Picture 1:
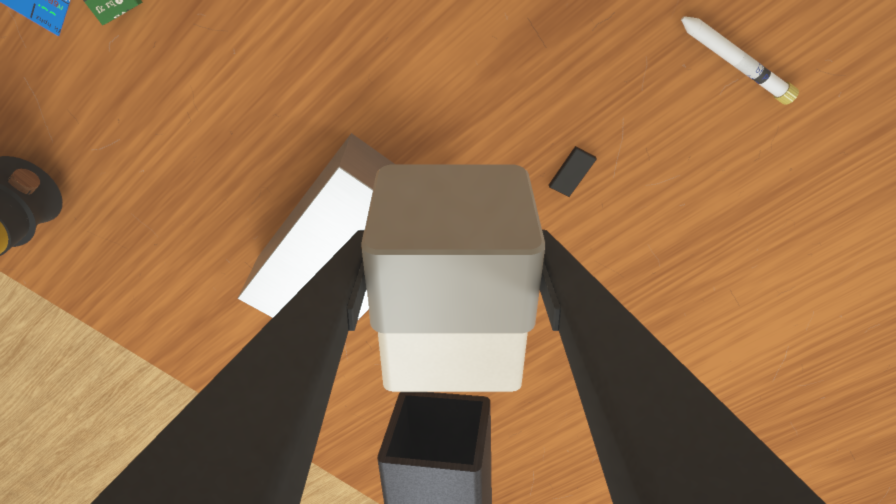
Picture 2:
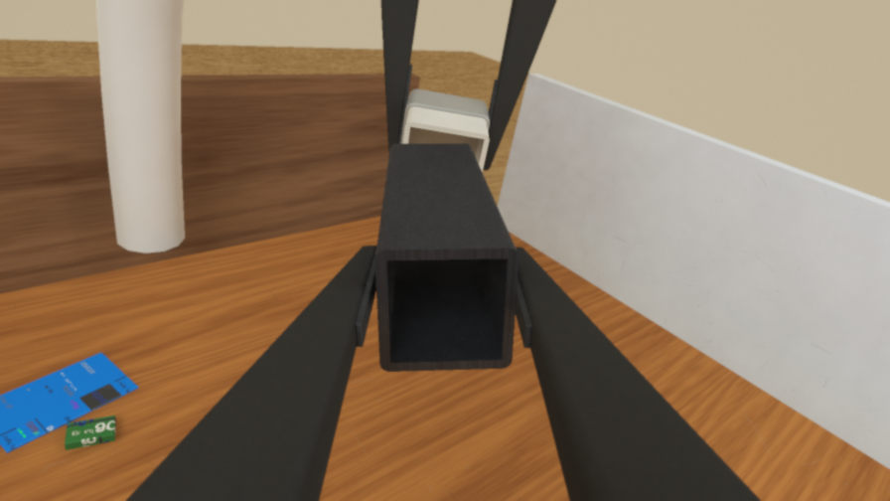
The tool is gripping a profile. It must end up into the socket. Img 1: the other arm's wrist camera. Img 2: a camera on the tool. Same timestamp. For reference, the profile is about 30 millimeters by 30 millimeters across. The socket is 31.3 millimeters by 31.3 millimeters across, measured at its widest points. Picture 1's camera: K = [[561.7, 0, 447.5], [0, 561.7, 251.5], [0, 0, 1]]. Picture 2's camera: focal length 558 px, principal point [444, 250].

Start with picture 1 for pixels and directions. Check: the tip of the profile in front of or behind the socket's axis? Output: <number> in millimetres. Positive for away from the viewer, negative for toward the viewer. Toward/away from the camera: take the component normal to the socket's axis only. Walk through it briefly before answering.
Picture 1: tip at [436, 427], socket at [452, 340]
Picture 2: tip at [430, 183], socket at [441, 167]
Let g be the gap along the axis, d the offset away from picture 1's camera, and s the offset to the right in picture 1
s ≈ -4.5 mm
In picture 1 it looks 25.9 mm out along the axis: 0.7 g - 0.71 d - 0.01 s = 25.9
In picture 2 it looks 6.0 mm out along the axis: 0.39 g + 0.91 d + 0.13 s = 6.0
Solving: g = 30.9 mm, d = -6.0 mm
Final answer: -6.0
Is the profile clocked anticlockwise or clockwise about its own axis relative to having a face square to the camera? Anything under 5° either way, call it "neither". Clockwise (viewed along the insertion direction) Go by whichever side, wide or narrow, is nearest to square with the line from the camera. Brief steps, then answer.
Across its tip, its midline runs from [388, 423] to [486, 431]
Square to the camera, that would run from [387, 431] to [486, 423]
So it's rolled about 14° anticlockwise
Final answer: Anticlockwise
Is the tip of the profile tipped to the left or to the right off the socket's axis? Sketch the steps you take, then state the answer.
Tip at [436, 427]
30 mm back along its center line: [441, 494]
If it were straight, that would be at [437, 482]
The difference has a component of 4.1 px to the right
At about 3.03 px/mm, that's 4.1 / 3.03 = 1.4 mm
Its tail end leans asin(1.4 / 30) = 3° that way, so its tip points to the left
Final answer: Left
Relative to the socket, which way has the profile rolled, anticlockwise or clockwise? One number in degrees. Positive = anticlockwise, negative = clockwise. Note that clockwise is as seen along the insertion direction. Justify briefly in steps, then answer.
Across its tip, its midline runs from [388, 423] to [486, 431]
Matched to the socket, that would run from [387, 428] to [486, 425]
So it's rolled about 9° anticlockwise
Final answer: 9
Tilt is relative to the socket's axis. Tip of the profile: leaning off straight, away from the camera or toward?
Away
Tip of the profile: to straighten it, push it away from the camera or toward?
Toward
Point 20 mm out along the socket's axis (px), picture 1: [451, 388]
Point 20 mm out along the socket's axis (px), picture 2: [440, 187]
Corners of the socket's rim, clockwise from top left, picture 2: [410, 126], [484, 139], [470, 205], [400, 194]
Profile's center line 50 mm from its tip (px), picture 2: [436, 232]
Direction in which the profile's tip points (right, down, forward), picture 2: [-0.06, -0.40, 0.92]
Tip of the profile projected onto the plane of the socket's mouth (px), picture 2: [433, 152]
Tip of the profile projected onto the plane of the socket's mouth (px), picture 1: [435, 356]
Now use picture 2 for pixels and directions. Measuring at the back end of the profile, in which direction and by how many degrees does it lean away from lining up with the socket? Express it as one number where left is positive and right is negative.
-4°
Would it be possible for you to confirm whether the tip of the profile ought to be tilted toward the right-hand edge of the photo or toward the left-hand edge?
It ought to be tilted toward the right-hand edge.
